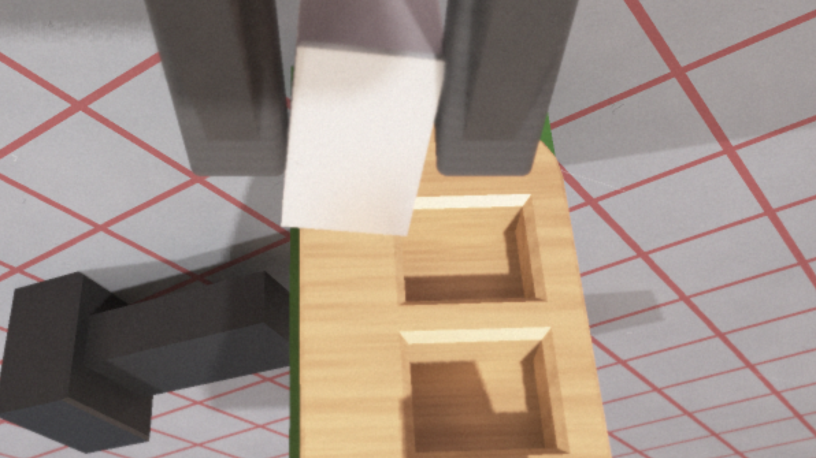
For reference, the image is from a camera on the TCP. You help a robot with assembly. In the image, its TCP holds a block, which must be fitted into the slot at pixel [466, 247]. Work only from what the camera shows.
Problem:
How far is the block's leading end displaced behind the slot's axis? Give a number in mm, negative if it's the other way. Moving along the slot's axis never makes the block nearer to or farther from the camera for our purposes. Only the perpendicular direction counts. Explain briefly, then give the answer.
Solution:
Tip at [344, 200], slot at [466, 247]
Gap along the axis ≈ 30.2 mm
Pushed straight in, it lands at [347, 308]
Its miss has a component of 70.8 px toward the viewer
Scale that way ≈ 5.57 px/mm
Offset = 70.8 / 5.57 = 12.7 mm
Answer: -12.7
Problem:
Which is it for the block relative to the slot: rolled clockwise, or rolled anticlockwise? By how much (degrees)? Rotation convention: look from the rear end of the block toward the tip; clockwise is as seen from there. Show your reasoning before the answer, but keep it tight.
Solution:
Across its tip, its midline runs from [286, 195] to [400, 204]
Matched to the slot, that would run from [286, 196] to [400, 203]
So it's rolled about 2° clockwise
Answer: 2 deg clockwise
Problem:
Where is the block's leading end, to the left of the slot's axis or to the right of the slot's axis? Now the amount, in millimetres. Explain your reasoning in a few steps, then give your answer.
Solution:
Tip at [344, 200], slot at [466, 247]
Gap along the axis ≈ 30.2 mm
Pushed straight in, it lands at [347, 308]
Its miss has a component of 113.3 px to the left
Scale that way ≈ 6.37 px/mm
Offset = 113.3 / 6.37 = 17.8 mm
Answer: 17.8 mm left
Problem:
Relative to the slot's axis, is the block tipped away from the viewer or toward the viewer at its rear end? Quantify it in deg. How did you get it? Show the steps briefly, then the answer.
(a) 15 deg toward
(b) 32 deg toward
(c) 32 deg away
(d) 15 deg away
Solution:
If it were straight, the block would be seen about 33° from end-on
It's seen about 48° from end-on
Its rear end leans 48 - 33 = 15° away from the viewer, so its tip points toward the viewer
Answer: d
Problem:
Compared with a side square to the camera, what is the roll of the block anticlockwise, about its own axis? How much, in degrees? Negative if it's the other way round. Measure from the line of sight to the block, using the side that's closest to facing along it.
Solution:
6
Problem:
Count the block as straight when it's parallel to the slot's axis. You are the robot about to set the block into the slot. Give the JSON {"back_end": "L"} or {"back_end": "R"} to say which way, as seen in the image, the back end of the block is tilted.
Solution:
{"back_end": "R"}
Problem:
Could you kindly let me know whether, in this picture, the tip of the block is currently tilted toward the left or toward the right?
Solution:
The tip is tilted toward the left.
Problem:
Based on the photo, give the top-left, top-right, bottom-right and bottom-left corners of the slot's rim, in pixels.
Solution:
[399, 204], [523, 201], [537, 293], [406, 297]
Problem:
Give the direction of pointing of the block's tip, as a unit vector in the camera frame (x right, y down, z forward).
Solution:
[-0.13, 0.68, 0.72]
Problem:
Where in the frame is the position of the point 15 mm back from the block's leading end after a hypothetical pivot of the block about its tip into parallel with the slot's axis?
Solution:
[341, 125]
